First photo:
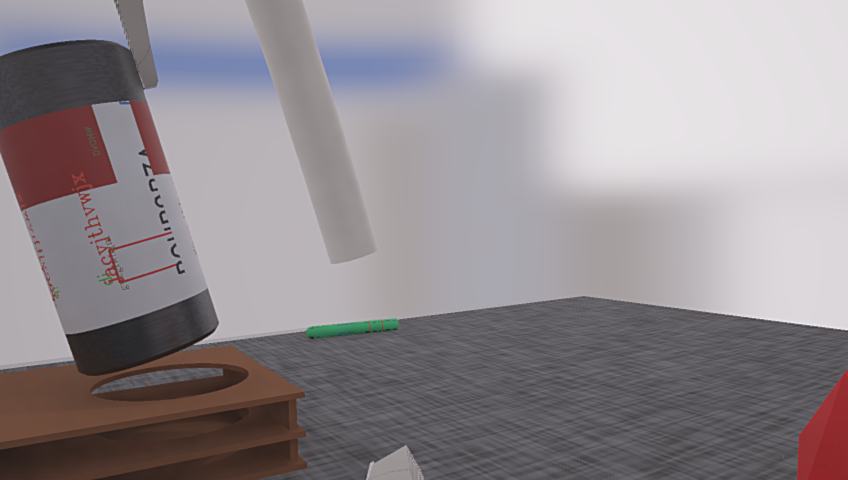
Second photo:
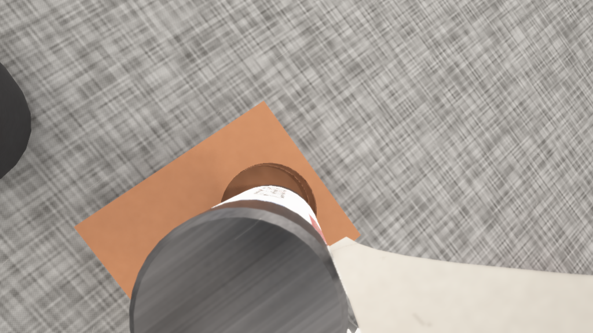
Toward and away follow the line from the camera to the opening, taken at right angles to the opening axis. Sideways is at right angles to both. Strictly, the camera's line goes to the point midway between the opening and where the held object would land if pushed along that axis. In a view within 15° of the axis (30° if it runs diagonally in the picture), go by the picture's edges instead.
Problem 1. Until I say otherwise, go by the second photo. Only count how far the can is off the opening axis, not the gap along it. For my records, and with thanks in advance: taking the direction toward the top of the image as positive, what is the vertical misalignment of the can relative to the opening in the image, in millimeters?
-10 mm
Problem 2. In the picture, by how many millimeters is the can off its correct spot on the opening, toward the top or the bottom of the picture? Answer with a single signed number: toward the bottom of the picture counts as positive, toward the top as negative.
+10 mm
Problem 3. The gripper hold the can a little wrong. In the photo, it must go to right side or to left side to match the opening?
Right side
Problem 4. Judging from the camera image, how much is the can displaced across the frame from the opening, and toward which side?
2 mm toward the left
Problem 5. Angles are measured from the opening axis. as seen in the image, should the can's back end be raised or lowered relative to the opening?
it should be raised.
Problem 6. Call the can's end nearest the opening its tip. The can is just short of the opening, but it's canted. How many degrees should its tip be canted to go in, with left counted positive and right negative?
+14°
